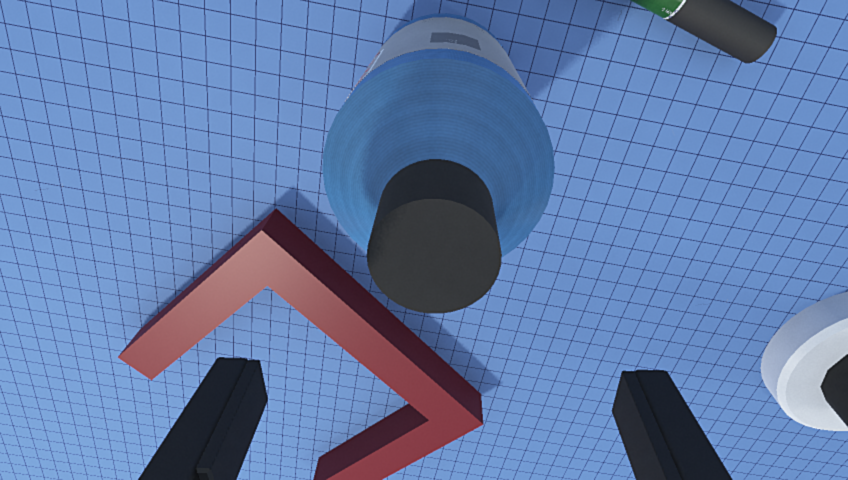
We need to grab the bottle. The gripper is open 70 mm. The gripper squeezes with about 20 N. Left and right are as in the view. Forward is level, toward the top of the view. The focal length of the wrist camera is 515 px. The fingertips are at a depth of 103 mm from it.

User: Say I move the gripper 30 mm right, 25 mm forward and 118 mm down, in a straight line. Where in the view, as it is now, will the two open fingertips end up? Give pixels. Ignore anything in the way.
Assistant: (429, 103) and (618, 105)

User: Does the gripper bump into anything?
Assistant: Yes
